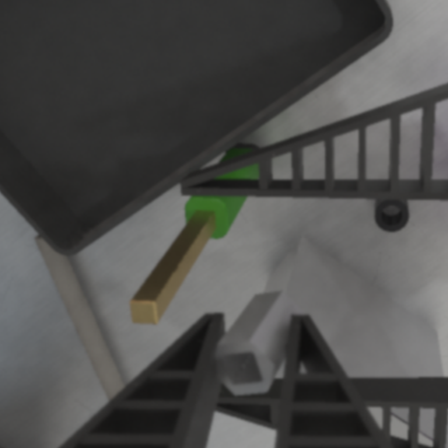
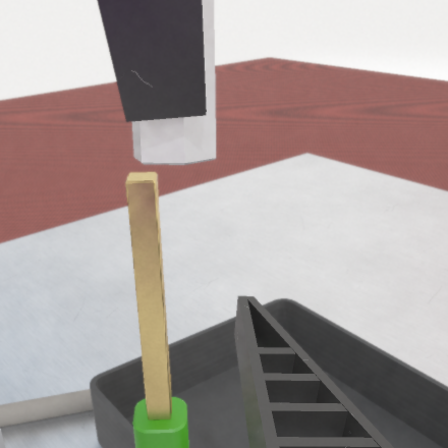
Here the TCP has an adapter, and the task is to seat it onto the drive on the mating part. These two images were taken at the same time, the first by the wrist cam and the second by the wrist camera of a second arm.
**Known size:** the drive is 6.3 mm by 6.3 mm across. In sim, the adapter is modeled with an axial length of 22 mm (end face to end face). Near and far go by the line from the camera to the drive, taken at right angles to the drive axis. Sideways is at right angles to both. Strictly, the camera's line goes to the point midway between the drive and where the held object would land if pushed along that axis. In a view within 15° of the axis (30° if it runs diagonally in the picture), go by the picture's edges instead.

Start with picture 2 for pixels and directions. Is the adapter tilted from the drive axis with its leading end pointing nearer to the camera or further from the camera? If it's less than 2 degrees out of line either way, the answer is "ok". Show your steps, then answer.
If it were straight, the adapter would be seen about 73° from end-on
It's seen about 82° from end-on
Its tail end leans 82 - 73 = 9° further from the camera, so its leading end points nearer to the camera
Answer: Nearer

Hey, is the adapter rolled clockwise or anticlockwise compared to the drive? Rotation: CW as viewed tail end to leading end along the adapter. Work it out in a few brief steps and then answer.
Across its leading end, its midline runs from [137, 161] to [209, 157]
Matched to the drive, that would run from [137, 160] to [211, 158]
So it's rolled about 16° anticlockwise
Answer: Anticlockwise

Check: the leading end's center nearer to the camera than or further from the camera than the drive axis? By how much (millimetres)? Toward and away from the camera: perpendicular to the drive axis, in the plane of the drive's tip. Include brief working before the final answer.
Picture 2: leading end at [174, 159], drive at [141, 176]
Picture 1: leading end at [276, 314], drive at [143, 313]
Let g be the gap along the axis, d the offset away from picture 2's camera, and s the offset to the right in picture 2
s ≈ 6.1 mm
In picture 2 it looks 2.3 mm out along the axis: 0.95 g + 0.31 d - 0.01 s = 2.3
In picture 1 it looks 23.5 mm across the axis (right is positive): -0.78 d - 0.63 s = 23.5
Solving: g = 13.9 mm, d = -35.1 mm
Answer: Nearer, 35.1 mm

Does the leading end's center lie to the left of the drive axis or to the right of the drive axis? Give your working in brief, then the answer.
Leading end at [174, 159], drive at [141, 176]
Gap along the axis ≈ 13.9 mm
Pushed straight on, it lands at [178, 242]
Its miss has a component of 32.1 px to the right
Scale that way ≈ 5.28 px/mm
Offset = 32.1 / 5.28 = 6.1 mm
Answer: Right
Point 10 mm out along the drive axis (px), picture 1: [129, 334]
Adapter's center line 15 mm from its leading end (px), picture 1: [254, 349]
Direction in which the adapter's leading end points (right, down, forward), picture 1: [0.18, -0.44, 0.88]
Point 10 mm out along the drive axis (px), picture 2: [137, 129]
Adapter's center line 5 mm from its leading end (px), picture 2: [173, 125]
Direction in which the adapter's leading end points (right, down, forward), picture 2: [0.02, 0.94, 0.35]
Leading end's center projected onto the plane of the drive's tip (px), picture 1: [284, 287]
